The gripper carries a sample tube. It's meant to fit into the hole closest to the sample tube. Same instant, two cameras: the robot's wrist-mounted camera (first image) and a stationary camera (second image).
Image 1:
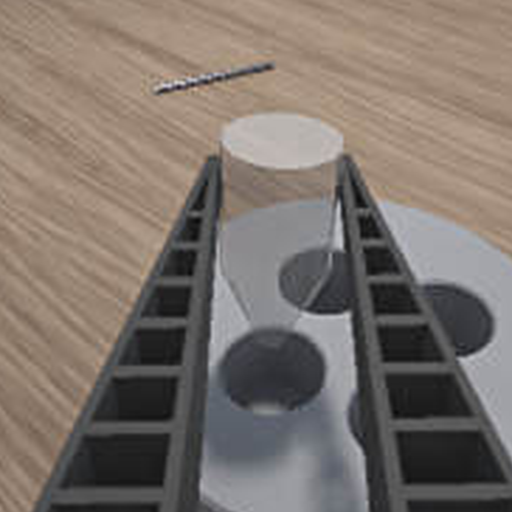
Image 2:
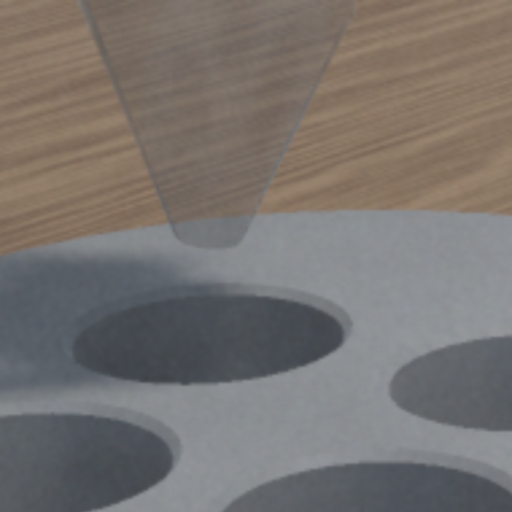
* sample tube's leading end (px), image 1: [270, 338]
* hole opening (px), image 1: [272, 366]
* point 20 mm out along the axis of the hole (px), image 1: [270, 311]
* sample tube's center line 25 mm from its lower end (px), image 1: [275, 254]
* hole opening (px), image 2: [208, 331]
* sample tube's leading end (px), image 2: [208, 235]
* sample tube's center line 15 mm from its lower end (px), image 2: [212, 82]
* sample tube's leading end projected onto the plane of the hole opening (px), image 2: [218, 330]
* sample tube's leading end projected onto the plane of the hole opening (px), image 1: [270, 363]
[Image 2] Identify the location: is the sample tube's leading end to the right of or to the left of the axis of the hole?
right
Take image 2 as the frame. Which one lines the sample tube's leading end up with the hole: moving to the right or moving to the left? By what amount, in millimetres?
1 mm left
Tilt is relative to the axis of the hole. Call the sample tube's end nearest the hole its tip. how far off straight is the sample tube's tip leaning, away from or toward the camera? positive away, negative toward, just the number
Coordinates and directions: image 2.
+4°
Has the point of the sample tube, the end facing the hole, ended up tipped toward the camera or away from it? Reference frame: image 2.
Away from it
